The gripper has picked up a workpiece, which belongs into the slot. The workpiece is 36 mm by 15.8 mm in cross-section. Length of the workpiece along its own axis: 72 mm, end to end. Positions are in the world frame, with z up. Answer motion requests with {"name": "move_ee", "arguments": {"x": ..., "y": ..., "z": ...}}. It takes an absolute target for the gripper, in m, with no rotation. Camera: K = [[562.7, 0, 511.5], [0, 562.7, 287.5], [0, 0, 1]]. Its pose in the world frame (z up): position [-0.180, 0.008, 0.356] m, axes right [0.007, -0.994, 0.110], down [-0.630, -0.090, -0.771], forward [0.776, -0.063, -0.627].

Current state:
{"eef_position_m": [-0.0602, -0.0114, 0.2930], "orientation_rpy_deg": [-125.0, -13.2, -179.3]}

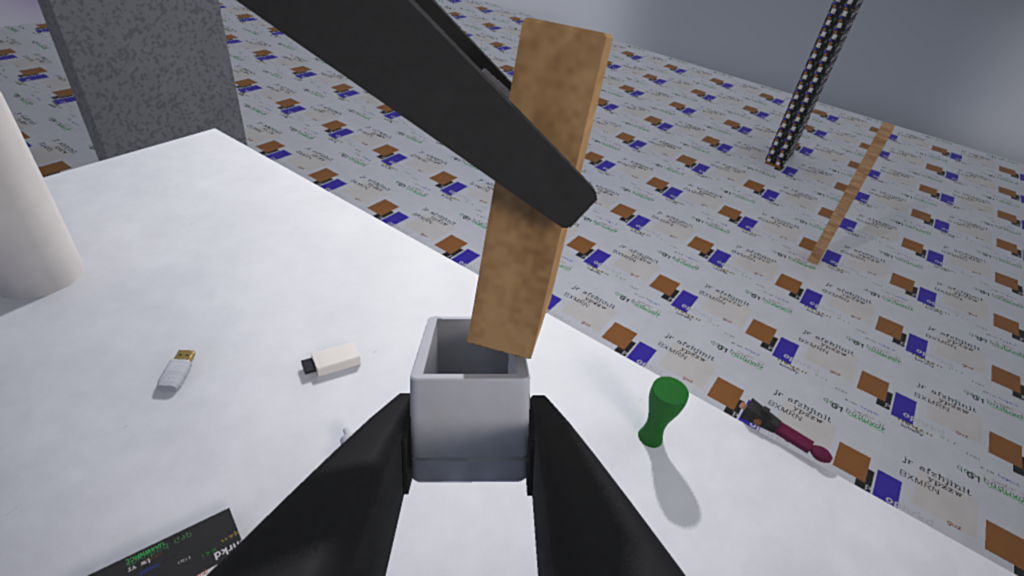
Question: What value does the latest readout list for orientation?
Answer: [-125.0, -13.2, -179.3]
